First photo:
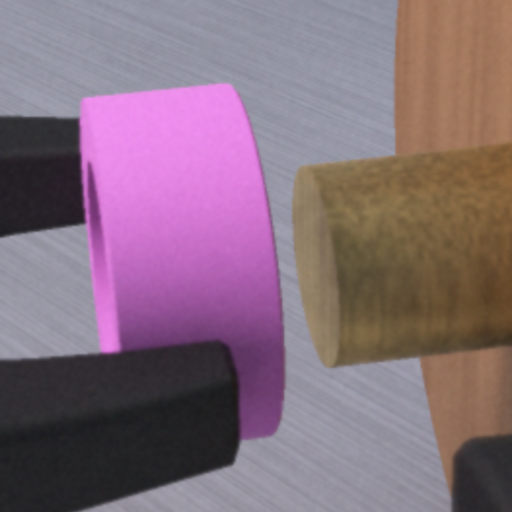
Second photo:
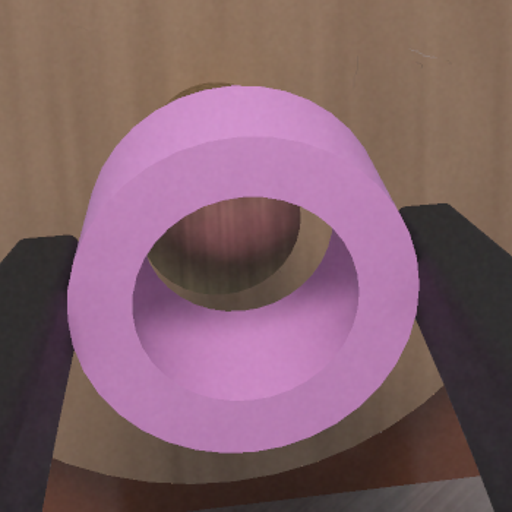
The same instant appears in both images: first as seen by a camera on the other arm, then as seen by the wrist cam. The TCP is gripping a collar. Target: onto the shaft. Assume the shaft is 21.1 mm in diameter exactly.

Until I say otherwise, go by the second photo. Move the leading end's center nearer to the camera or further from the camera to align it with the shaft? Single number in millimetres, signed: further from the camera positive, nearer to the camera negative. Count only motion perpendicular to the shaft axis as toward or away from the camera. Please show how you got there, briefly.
The second photo: leading end at [238, 225], shaft at [220, 222]
The first photo: leading end at [247, 256], shaft at [314, 265]
Let g be the gap along the axis, d the offset away from the second photo's camera, and s the offset to the right in the second photo
s ≈ 2.2 mm
In the second photo it looks 0.6 mm out along the axis: 0.48 g + 0.88 d - 0.02 s = 0.6
In the first photo it looks 6.6 mm out along the axis: 0.98 g + 0.1 d - 0.16 s = 6.6
Solving: g = 7.4 mm, d = -3.3 mm
So: 3.3

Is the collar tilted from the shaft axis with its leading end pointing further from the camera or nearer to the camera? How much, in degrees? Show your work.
Leading end at [238, 225]
10 mm back along its center line: [244, 272]
If it were straight, that would be at [244, 272]
The difference has a component of 0.0 px further from the camera
At about 8.34 px/mm, that's 0.0 / 8.34 = 0.0 mm
Its back end leans asin(0.0 / 10) = 0° that way
So: 0°

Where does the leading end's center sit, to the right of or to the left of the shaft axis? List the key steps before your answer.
Leading end at [238, 225], shaft at [220, 222]
Gap along the axis ≈ 7.5 mm
Pushed straight on, it lands at [235, 196]
Its miss has a component of 16.6 px to the right
Scale that way ≈ 7.72 px/mm
Offset = 16.6 / 7.72 = 2.2 mm
So: Right
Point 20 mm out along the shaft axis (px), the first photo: [125, 287]
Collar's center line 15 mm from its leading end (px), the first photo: [102, 273]
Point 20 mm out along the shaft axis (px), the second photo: [227, 317]
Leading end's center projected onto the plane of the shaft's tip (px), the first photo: [319, 248]
